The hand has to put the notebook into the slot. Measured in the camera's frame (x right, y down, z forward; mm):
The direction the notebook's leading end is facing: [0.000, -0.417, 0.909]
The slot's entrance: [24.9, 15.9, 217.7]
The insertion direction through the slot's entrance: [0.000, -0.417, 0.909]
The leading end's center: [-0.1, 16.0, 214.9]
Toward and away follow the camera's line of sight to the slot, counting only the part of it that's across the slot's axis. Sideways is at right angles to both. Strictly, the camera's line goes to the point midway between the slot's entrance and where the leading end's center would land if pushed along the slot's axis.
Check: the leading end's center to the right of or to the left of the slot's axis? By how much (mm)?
left, 24.8 mm

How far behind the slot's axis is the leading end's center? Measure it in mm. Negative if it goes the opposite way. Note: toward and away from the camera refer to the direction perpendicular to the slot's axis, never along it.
-4.1

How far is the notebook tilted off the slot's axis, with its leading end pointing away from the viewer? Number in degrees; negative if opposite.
0
